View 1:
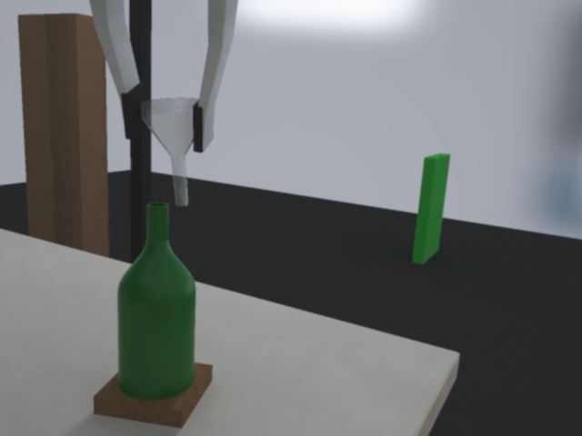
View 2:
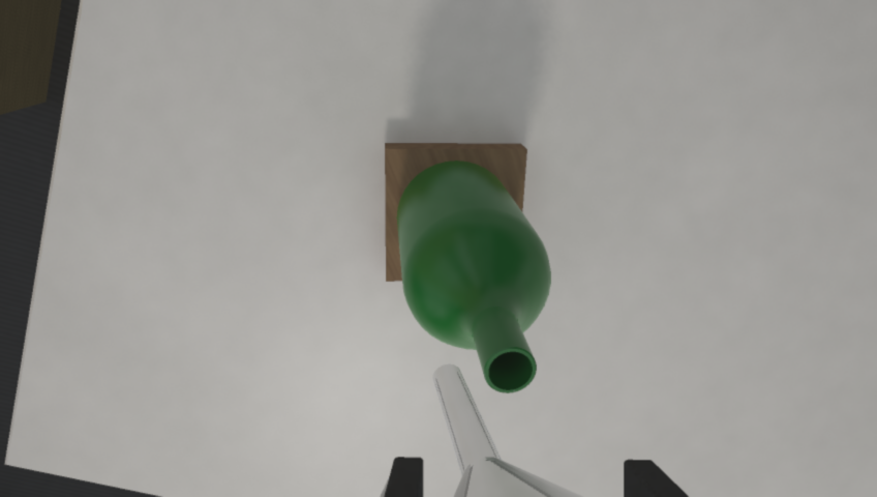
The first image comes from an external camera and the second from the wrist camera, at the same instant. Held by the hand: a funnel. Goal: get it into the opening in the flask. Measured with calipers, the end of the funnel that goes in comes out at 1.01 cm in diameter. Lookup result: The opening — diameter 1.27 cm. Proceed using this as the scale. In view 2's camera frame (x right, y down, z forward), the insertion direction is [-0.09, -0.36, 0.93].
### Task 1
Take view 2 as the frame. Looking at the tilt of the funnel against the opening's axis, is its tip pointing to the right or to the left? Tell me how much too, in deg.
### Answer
Left, 6°

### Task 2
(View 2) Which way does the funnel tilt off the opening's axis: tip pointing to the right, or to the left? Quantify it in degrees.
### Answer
Left, 6°

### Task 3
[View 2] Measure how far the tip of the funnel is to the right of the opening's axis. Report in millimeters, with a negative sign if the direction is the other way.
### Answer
-17.7

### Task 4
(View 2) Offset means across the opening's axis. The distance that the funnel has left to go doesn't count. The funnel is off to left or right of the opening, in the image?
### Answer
Left

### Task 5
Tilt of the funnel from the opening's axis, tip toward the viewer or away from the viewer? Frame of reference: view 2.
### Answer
Toward

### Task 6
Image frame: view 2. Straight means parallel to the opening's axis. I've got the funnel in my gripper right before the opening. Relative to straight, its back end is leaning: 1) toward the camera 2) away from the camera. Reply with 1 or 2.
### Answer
2

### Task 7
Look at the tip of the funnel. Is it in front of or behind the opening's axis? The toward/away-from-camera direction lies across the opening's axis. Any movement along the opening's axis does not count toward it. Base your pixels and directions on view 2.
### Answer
In front

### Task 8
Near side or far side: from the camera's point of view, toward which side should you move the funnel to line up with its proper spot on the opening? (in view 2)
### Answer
Far side

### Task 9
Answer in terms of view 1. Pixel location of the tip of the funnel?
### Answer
(182, 205)

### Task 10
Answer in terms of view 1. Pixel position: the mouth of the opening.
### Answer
(157, 204)

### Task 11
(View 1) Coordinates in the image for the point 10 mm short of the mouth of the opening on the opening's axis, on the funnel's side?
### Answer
(157, 191)

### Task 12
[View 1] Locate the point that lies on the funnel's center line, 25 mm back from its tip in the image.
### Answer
(179, 170)

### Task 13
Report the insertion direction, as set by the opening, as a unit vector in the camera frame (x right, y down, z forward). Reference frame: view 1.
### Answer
[-0.06, 0.97, 0.22]

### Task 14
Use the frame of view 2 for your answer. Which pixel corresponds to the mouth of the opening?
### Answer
(510, 371)

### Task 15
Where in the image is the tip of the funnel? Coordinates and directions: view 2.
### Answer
(446, 375)

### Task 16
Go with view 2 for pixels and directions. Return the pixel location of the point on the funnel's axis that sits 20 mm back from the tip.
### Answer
(466, 426)

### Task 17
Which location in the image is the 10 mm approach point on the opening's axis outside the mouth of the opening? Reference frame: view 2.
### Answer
(517, 391)

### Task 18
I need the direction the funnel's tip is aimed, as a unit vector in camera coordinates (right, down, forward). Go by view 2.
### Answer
[-0.23, -0.47, 0.85]

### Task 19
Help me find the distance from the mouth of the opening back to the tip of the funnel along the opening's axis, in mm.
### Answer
0.9 mm

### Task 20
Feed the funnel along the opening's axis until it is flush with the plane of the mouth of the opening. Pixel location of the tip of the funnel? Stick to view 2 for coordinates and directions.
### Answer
(446, 373)

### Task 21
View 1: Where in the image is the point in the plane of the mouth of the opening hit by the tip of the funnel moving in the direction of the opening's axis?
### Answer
(182, 207)
